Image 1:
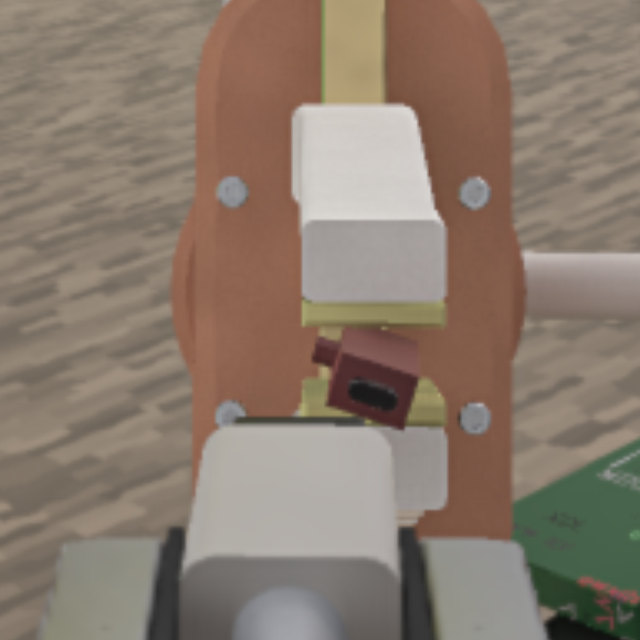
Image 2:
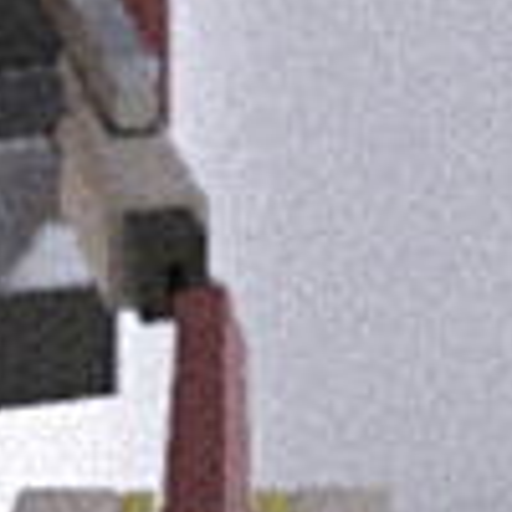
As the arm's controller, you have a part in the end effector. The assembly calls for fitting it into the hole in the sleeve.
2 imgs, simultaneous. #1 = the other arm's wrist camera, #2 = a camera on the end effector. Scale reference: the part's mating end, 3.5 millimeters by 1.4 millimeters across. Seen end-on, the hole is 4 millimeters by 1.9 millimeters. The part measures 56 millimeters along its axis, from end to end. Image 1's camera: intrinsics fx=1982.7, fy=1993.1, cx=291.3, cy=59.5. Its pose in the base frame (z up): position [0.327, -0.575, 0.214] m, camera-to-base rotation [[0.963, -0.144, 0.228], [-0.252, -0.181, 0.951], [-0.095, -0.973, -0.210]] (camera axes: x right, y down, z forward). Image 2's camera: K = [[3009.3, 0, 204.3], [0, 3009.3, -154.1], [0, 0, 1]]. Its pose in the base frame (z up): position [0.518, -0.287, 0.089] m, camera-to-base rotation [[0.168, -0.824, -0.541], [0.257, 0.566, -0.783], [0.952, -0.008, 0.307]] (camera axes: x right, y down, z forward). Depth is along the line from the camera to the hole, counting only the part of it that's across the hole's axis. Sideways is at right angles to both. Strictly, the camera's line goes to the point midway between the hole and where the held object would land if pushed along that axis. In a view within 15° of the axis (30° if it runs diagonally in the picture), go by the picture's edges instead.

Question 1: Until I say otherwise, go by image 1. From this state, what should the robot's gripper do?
Tilt the part's rear end 15.7 degrees closer to the camera, pivoting on its tip. Turn it 17.4 degrees clockwise, as seen from its rear end. Shift the part 4.7 mm left. Then slide it straight in.
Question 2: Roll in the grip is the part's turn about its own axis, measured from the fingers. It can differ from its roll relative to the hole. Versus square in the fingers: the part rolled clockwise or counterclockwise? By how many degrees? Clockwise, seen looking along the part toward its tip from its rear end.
counterclockwise, 17.5 degrees
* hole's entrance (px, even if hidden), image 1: (299, 461)
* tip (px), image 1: (372, 396)
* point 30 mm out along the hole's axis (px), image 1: (306, 314)
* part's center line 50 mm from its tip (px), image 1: (374, 357)
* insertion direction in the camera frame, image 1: [-0.02, 0.18, -0.98]
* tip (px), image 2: (213, 291)
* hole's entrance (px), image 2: (175, 281)
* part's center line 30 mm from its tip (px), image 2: (208, 486)
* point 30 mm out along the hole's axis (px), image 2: (276, 465)
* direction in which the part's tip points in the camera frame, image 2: [0.01, -0.31, 0.95]
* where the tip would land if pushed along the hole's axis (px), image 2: (177, 230)
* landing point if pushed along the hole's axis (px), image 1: (375, 458)
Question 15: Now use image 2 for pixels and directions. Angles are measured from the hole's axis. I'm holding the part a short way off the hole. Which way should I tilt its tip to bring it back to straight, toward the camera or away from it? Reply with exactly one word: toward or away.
toward
